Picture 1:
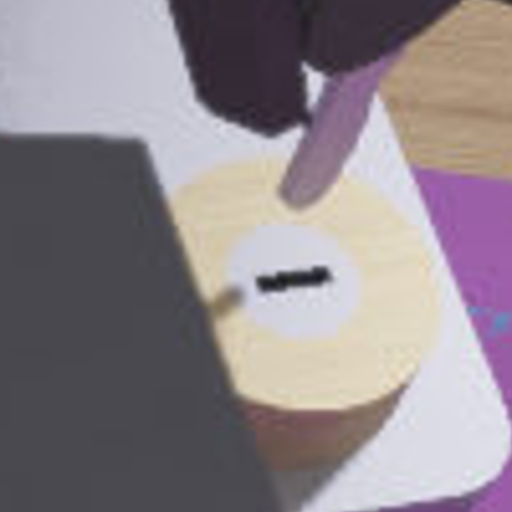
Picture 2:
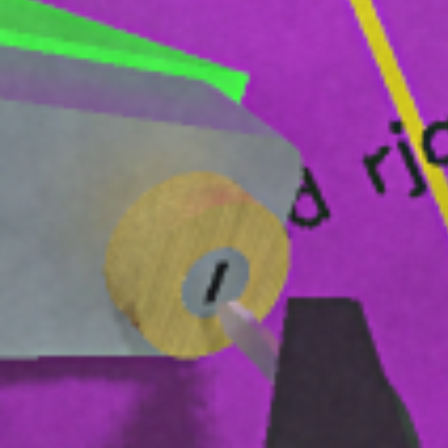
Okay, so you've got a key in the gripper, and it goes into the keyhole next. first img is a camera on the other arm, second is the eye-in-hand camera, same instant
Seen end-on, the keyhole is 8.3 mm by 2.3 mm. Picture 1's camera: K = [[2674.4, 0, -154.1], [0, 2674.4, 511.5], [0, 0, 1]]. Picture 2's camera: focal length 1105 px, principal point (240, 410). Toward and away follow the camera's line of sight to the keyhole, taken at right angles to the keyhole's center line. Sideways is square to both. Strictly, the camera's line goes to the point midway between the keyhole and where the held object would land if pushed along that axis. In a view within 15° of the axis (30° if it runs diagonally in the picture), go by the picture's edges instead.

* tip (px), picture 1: (303, 201)
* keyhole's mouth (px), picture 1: (293, 280)
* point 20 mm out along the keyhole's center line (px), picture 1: (348, 164)
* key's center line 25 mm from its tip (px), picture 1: (375, 44)
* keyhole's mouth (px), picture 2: (215, 283)
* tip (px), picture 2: (222, 306)
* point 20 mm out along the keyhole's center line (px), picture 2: (279, 344)
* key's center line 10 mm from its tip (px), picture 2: (254, 338)
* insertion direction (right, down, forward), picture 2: [-0.53, -0.57, 0.63]
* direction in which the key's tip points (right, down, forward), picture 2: [-0.53, -0.57, 0.63]
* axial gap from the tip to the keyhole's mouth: 8 mm
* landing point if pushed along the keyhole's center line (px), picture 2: (197, 282)
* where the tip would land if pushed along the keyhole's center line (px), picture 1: (281, 247)
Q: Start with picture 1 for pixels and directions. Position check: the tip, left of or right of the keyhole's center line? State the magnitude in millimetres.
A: left, 2 mm
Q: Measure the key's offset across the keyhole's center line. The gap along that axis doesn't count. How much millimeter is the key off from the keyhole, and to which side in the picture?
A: 2 mm to the left
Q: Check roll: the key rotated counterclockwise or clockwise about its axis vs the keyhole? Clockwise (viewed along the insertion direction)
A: counterclockwise
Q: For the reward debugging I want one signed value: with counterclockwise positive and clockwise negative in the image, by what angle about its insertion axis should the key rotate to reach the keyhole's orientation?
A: -21°
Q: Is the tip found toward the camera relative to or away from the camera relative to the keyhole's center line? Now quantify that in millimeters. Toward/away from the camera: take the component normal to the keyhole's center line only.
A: away, 3 mm
